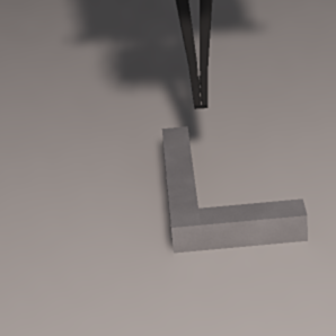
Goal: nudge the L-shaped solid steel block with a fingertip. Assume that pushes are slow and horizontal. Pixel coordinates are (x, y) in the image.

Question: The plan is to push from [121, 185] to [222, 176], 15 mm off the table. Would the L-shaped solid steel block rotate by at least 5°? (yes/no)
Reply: yes
